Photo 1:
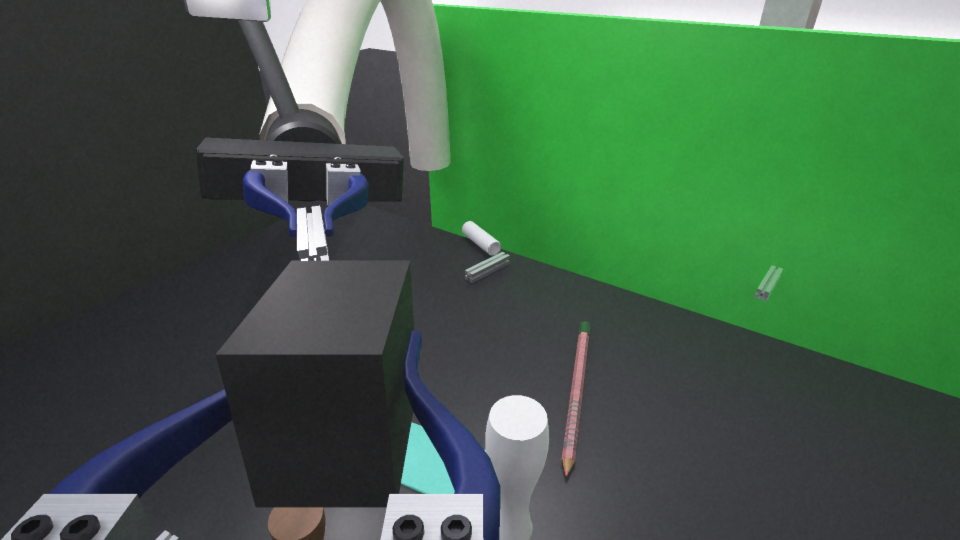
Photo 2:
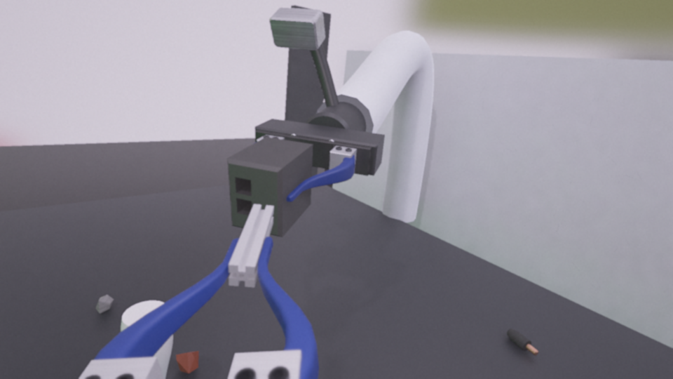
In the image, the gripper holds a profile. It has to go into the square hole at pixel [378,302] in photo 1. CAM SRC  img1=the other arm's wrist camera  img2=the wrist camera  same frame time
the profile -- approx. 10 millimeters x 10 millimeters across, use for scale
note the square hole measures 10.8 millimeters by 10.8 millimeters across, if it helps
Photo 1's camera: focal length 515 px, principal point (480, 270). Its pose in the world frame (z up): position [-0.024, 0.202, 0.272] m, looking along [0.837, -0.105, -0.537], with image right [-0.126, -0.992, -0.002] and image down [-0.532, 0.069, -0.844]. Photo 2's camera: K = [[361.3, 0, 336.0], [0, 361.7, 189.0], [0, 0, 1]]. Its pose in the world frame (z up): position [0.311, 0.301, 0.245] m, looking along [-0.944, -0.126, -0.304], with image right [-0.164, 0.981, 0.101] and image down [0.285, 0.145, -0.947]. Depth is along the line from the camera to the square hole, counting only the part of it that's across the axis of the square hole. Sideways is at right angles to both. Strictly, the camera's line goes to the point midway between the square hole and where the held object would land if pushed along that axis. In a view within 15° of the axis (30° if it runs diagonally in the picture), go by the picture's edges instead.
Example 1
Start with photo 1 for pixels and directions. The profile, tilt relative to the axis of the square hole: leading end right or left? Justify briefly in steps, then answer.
Leading end at (314, 260)
50 mm back along its center line: (310, 217)
If it were straight, that would be at (346, 215)
The difference has a component of 30.5 px left
At about 2.29 px/mm, that's 30.5 / 2.29 = 13.3 mm
Its rear end leans asin(13.3 / 50) = 15° that way, so its leading end points right
Final answer: right
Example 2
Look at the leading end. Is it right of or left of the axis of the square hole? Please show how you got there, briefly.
Leading end at (314, 260), square hole at (378, 302)
Gap along the axis ≈ 28.5 mm
Pushed straight in, it lands at (288, 296)
Its miss has a component of 81.8 px left
Scale that way ≈ 3.2 px/mm
Offset = 81.8 / 3.2 = 25.6 mm
Final answer: left
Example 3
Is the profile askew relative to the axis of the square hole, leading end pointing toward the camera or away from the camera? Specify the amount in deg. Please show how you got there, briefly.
Leading end at (314, 260)
50 mm back along its center line: (310, 217)
If it were straight, that would be at (346, 215)
The difference has a component of 16.1 px away from the camera
At about 2.0 px/mm, that's 16.1 / 2.0 = 8.0 mm
Its rear end leans asin(8.0 / 50) = 9° that way, so its leading end points toward the camera
Final answer: toward, 9 degrees
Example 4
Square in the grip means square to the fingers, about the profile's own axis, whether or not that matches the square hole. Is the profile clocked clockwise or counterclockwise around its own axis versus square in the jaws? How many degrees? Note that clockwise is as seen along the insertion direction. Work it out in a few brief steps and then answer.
Across its leading end, its midline runs from (300, 262) to (328, 258)
Square in the fingers, that would run from (300, 260) to (328, 260)
So it's rolled about 9° clockwise
Final answer: clockwise, 9 degrees
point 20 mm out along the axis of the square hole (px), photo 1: (388, 275)
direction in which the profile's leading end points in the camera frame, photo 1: [0.31, 0.40, -0.86]
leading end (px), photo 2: (263, 213)
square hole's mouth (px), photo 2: (243, 186)
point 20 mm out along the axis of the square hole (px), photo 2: (224, 200)
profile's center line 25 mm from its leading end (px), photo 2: (254, 240)
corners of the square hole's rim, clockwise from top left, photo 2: (235, 177), (250, 180), (251, 196), (235, 193)
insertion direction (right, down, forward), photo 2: [0.30, -0.38, 0.88]
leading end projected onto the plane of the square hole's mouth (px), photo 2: (286, 192)
